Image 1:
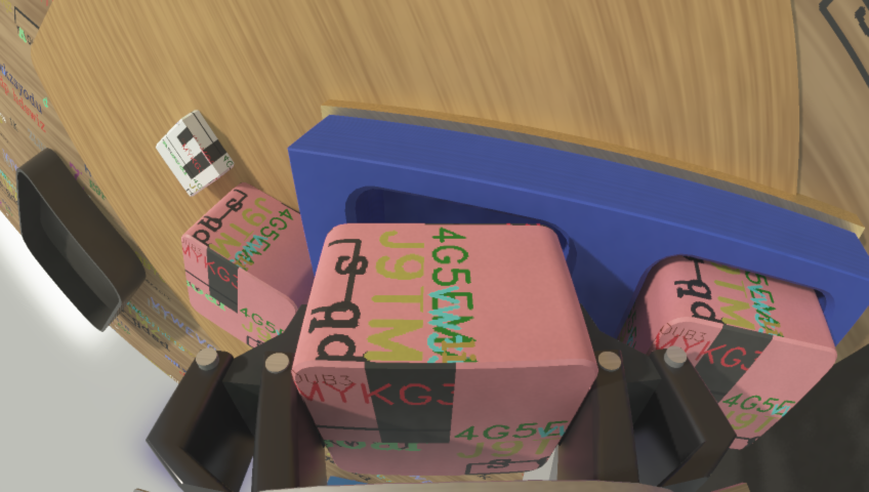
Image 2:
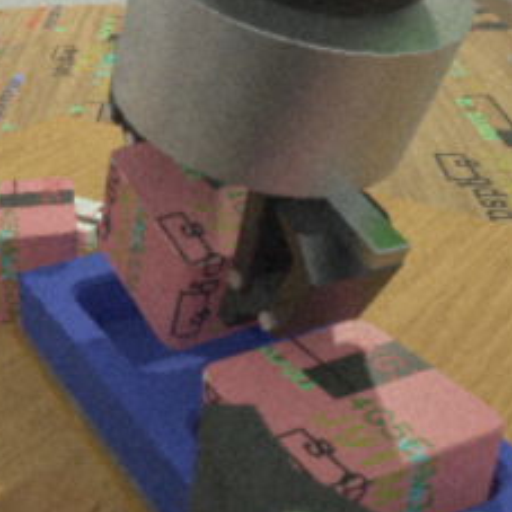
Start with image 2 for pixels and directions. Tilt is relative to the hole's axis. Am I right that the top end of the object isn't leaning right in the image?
No

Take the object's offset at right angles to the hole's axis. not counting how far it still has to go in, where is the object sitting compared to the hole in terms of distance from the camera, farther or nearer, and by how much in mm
farther, 3.0 mm

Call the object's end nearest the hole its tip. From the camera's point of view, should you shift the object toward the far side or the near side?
The near side

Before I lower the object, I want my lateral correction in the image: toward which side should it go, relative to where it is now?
The left.

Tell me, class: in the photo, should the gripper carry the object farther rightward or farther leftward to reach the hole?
It should carry it farther leftward.

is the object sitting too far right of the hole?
yes

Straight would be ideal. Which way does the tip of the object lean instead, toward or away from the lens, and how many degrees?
Away from the lens, 16°
